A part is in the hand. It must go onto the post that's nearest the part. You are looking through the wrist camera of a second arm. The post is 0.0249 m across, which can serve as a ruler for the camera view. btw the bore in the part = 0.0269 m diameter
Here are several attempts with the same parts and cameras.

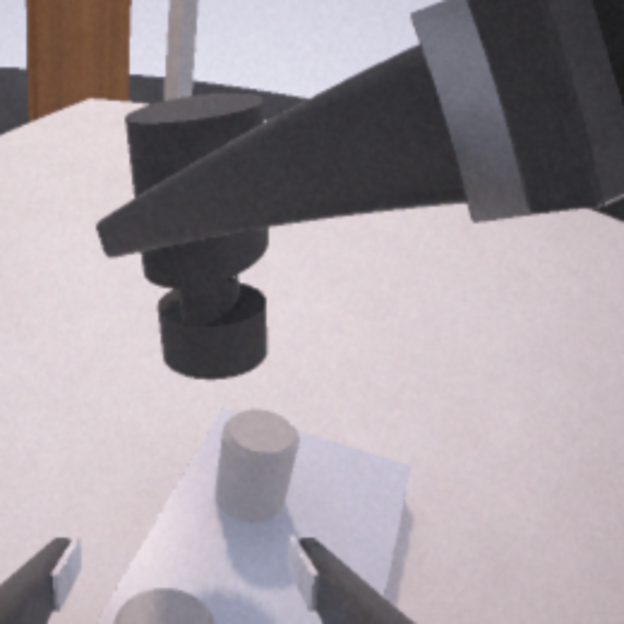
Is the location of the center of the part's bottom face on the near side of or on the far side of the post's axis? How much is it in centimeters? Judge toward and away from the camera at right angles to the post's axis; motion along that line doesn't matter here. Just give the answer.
Near side, 0.4 cm
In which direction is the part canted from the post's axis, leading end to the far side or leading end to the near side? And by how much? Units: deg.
Near side, 3°
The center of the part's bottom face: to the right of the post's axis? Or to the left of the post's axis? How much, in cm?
Left, 1.7 cm
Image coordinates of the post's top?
[262, 430]

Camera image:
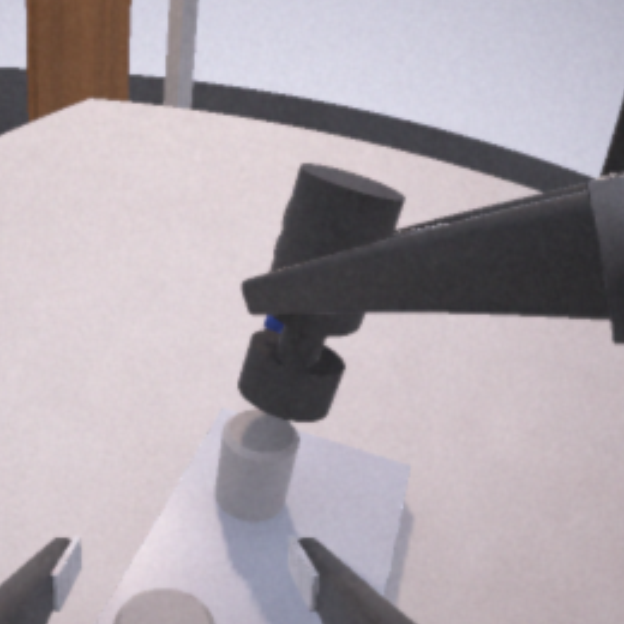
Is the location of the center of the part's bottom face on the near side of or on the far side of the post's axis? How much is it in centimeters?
Far side, 0.4 cm
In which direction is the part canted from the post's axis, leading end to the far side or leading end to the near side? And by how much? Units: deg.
Near side, 11°
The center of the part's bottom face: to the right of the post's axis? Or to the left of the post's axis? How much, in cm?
Right, 0.5 cm
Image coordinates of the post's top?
[262, 430]

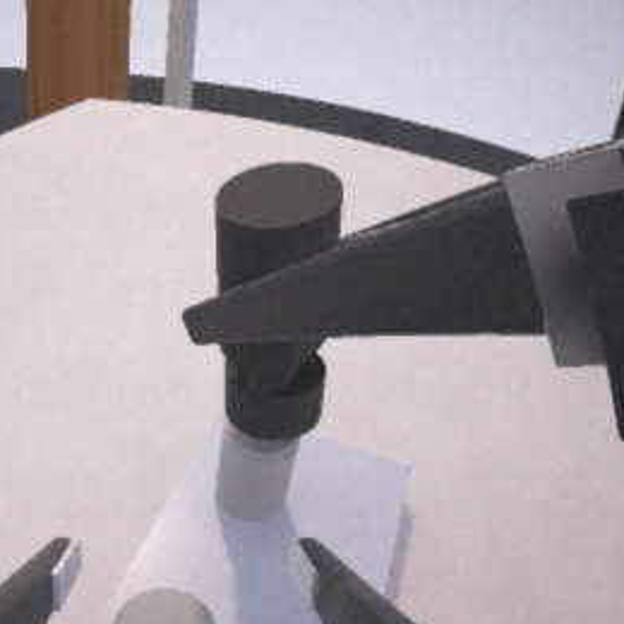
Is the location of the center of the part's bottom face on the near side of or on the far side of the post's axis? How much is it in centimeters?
Near side, 0.1 cm
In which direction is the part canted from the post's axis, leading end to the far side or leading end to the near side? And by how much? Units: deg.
Far side, 2°
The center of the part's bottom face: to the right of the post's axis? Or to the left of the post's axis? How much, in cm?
Right, 0.2 cm
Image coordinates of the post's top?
[262, 430]

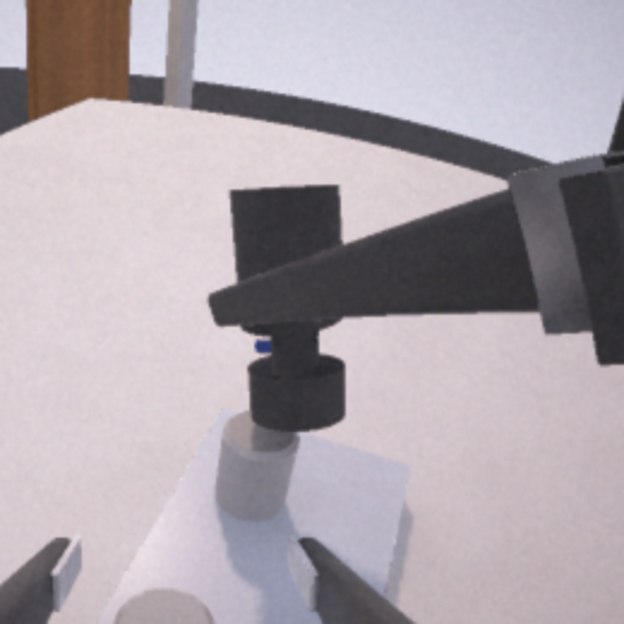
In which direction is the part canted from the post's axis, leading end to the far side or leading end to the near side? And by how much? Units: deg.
Near side, 17°
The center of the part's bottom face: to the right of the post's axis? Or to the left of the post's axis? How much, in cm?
Right, 1.0 cm
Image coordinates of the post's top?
[262, 430]

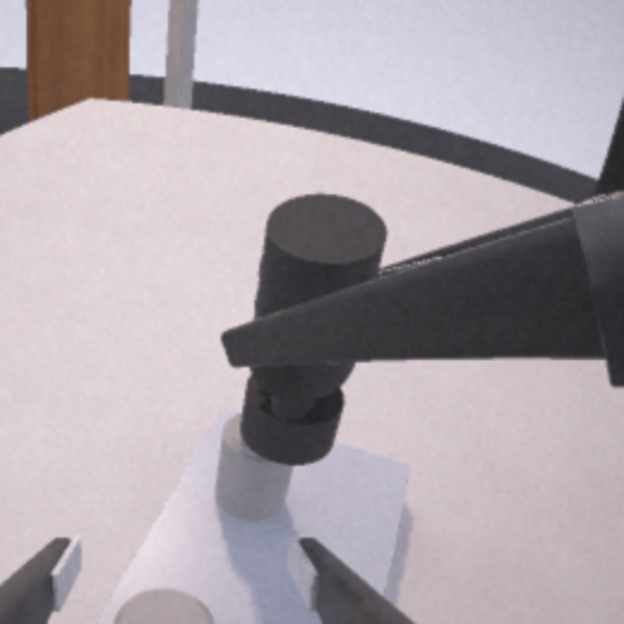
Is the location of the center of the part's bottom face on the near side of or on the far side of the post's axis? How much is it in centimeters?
Near side, 0.2 cm
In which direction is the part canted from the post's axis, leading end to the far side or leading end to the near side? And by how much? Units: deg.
0°
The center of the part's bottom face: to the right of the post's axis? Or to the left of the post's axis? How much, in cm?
Right, 0.8 cm
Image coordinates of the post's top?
[262, 430]
